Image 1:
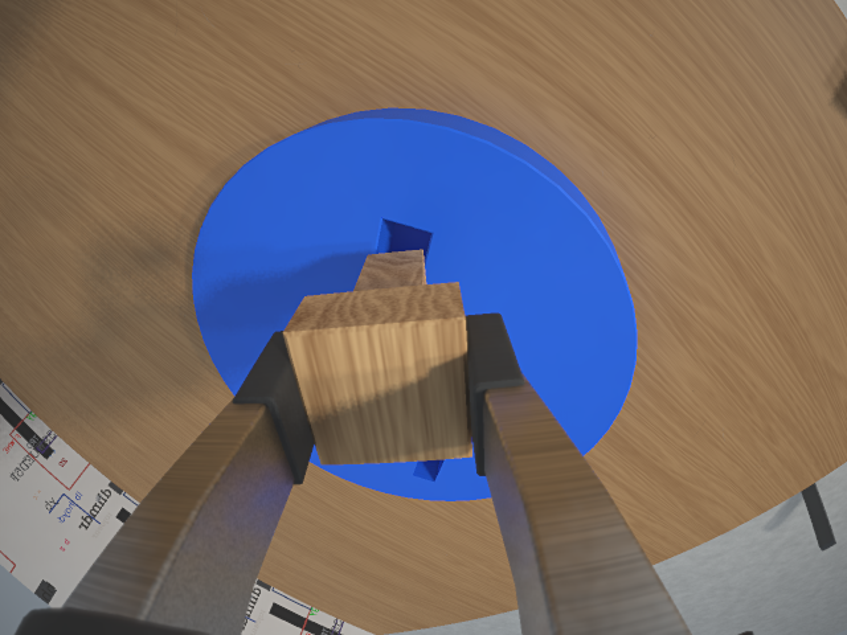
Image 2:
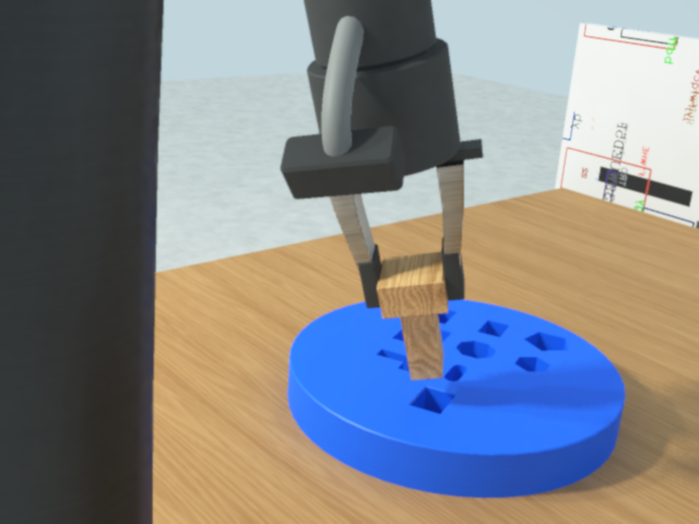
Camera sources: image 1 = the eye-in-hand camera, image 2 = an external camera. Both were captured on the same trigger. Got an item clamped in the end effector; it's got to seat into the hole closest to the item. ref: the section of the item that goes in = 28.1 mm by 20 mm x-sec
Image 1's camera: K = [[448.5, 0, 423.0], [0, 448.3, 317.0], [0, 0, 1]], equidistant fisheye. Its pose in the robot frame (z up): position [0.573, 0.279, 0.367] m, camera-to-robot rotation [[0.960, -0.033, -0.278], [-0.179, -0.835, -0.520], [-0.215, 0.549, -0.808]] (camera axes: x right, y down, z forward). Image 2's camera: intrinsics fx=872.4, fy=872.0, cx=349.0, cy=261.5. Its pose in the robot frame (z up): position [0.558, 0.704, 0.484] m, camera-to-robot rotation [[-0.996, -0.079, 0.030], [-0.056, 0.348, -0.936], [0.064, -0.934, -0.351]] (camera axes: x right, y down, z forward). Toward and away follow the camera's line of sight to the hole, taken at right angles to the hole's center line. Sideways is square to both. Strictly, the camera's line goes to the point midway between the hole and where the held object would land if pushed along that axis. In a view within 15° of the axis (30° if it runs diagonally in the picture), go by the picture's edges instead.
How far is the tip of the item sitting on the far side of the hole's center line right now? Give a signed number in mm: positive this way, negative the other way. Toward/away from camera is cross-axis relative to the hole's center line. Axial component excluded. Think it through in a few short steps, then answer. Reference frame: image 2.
Image 2: tip at (428,367), hole at (433,399)
Image 1: tip at (399,287), hole at (399,257)
Let g be the gap along the axis, d the offset away from image 2's camera, and s the offset to the right in image 2
s ≈ -5.6 mm
In image 2 it looks 19.5 mm out along the axis: 0.88 g + 0.48 d = 19.5
In image 1 it looks 5.7 mm across the axis (right is positive): 0.57 d - 0.82 s = 5.7
Solving: g = 21.1 mm, d = 1.9 mm
Final answer: +1.9

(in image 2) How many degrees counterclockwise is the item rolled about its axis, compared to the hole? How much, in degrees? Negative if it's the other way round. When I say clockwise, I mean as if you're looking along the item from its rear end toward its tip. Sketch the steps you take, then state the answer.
Across its tip, its midline runs from (414,368) to (441,366)
Matched to the hole, that would run from (415,366) to (441,369)
So it's rolled about 19° counterclockwise
Final answer: +19

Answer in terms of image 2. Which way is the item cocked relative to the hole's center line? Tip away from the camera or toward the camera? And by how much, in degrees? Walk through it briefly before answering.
If it were straight, the item would be seen about 63° from end-on
It's seen about 56° from end-on
Its rear end leans 63 - 56 = 7° toward the camera, so its tip points away from the camera
Final answer: 7 degrees away

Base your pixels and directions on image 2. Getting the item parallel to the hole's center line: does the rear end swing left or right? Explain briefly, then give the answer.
Tip at (428,367)
50 mm back along its center line: (416,300)
If it were straight, that would be at (435,295)
The difference has a component of 18.1 px left
At about 1.63 px/mm, that's 18.1 / 1.63 = 11.1 mm
Its rear end leans asin(11.1 / 50) = 13° that way, so its tip points right
Final answer: Right

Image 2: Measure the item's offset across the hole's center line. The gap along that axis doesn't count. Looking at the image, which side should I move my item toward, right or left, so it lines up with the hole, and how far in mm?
Right, 5.6 mm

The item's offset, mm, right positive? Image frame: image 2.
-5.6 mm
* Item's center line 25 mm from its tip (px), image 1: (395,316)
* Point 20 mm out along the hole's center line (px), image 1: (385,280)
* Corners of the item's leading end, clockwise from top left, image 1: (371,256), (420,251), (427,316), (380,320)
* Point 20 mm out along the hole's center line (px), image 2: (436,371)
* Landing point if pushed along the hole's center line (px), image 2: (424,396)
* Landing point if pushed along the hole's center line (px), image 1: (413,261)

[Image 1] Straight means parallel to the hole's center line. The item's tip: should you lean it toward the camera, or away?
toward

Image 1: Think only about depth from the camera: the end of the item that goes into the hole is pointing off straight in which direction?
Away from the camera
